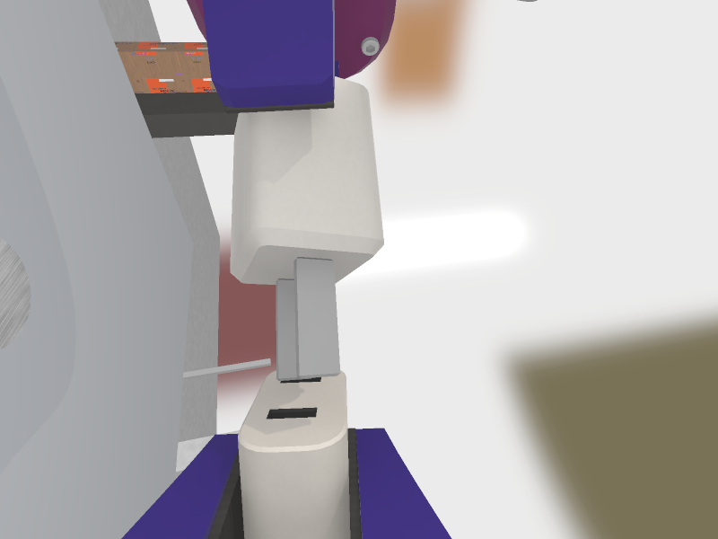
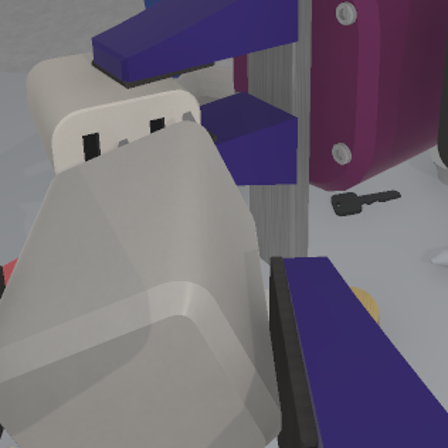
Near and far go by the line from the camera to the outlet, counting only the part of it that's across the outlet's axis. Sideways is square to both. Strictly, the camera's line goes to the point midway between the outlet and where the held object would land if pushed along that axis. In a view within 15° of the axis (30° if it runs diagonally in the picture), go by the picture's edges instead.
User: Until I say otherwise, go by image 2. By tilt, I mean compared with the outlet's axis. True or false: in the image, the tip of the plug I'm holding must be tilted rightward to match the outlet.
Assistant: False

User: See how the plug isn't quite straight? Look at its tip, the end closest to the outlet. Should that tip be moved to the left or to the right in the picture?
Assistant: Left

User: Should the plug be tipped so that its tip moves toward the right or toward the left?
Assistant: Its tip should move toward the left.

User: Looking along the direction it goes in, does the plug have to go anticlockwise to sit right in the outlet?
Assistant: No

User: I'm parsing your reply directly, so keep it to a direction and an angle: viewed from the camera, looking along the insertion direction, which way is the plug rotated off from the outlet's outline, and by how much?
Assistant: counterclockwise 24°

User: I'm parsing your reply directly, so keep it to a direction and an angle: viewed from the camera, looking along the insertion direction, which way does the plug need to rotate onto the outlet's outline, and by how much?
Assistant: clockwise 24°

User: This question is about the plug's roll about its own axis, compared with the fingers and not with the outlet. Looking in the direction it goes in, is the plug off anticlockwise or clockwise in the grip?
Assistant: anticlockwise

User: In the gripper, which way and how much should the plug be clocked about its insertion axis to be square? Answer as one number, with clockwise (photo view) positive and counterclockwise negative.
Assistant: 24°

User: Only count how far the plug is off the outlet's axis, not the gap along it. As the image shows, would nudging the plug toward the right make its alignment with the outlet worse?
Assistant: Yes
